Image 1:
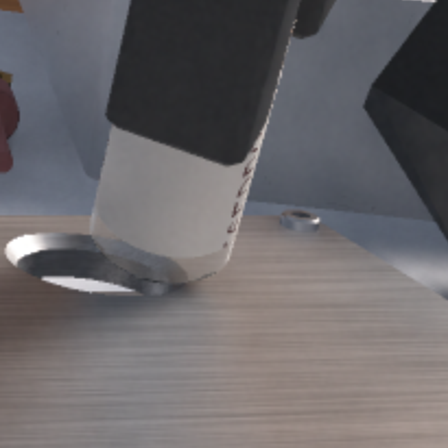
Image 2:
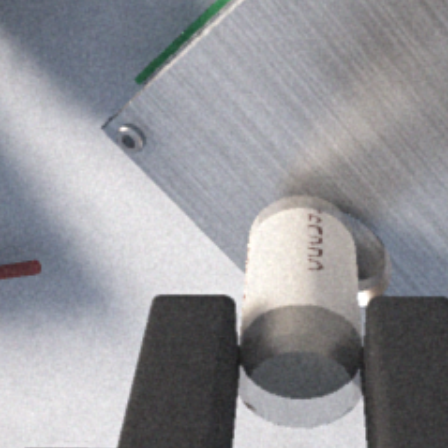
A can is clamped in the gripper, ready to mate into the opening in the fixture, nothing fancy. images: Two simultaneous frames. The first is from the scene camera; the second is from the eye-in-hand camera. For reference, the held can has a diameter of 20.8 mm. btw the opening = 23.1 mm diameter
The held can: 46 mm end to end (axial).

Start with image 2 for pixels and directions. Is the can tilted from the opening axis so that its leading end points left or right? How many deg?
Left, 15°
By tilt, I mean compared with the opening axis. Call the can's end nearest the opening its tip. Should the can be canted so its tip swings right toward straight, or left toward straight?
Right
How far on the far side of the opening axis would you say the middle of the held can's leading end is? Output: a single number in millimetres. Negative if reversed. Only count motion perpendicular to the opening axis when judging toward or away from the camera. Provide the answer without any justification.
-5.3
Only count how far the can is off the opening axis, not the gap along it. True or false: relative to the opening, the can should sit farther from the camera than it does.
True
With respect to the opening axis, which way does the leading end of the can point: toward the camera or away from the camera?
Away
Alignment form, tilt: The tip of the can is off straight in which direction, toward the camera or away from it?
The tip is off straight by 15° away from the camera.
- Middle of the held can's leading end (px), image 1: (157,246)
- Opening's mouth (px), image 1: (96,263)
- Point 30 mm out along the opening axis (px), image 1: (127,68)
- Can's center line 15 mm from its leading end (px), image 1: (177,167)
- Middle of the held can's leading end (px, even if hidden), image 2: (301,235)
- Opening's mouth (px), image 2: (329,259)
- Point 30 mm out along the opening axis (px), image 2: (277,361)
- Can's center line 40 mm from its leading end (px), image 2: (300,368)
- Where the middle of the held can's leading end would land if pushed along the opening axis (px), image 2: (307,226)
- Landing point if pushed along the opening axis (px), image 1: (154,266)
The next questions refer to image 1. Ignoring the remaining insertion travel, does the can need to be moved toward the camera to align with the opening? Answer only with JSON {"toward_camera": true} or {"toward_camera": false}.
{"toward_camera": true}
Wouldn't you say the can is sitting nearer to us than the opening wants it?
No
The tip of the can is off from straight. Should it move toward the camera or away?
toward
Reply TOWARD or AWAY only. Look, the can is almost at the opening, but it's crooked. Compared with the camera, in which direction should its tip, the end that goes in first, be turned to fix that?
TOWARD
